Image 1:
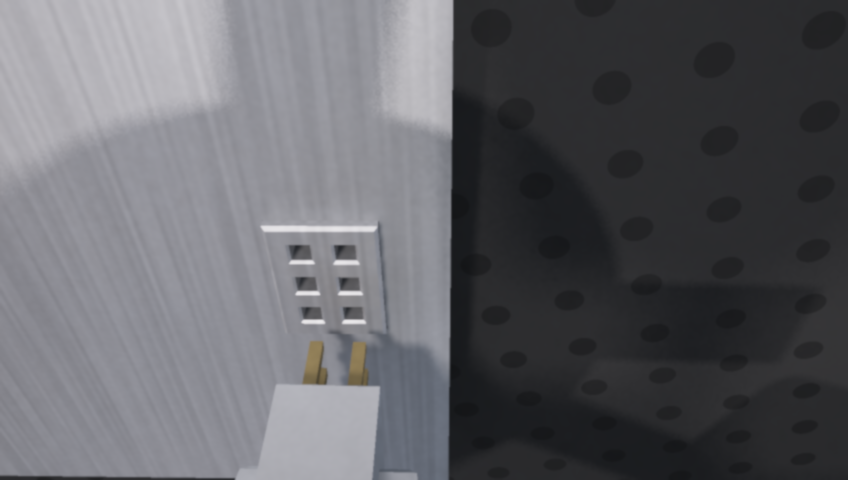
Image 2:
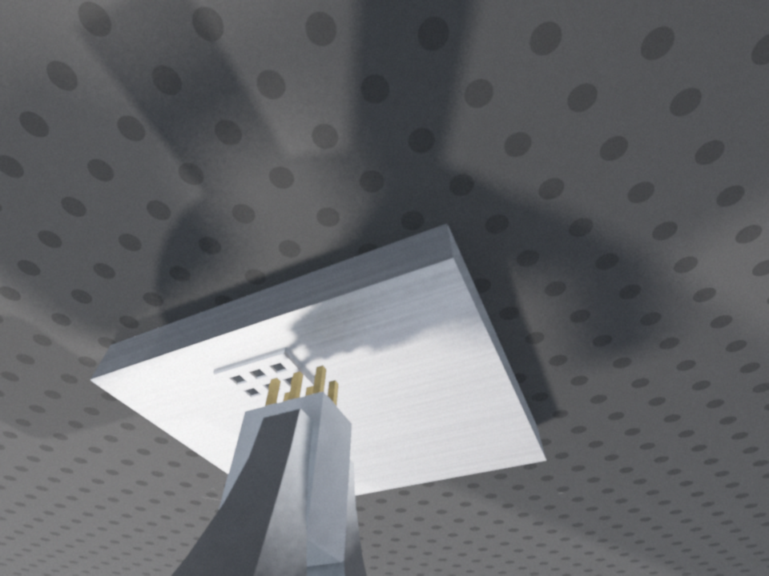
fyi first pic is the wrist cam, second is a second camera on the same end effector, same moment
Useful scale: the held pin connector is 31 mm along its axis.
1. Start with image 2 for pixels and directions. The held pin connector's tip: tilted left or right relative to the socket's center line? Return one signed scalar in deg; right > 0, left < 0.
0
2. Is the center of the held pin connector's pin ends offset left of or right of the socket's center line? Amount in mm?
7.9 mm right
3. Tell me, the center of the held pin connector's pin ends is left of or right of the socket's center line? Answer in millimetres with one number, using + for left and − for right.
-7.9
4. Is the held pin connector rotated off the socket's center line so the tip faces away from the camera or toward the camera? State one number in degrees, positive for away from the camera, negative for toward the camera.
0
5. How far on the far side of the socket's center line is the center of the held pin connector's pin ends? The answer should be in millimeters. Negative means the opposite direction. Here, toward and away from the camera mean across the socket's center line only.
-7.8
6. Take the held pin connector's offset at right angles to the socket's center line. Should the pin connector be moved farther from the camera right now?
Yes
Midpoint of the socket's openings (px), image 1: [327, 286]
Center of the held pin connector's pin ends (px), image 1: [341, 371]
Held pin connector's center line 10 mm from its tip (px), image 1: [331, 443]
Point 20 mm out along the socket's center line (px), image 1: [301, 436]
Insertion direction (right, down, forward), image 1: [0.02, -0.67, 0.74]
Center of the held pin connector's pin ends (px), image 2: [304, 381]
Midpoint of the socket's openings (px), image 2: [265, 380]
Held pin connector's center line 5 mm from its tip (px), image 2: [301, 403]
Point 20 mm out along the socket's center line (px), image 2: [242, 473]
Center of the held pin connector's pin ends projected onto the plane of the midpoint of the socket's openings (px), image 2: [307, 365]
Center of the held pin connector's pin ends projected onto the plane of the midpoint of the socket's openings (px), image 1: [345, 346]
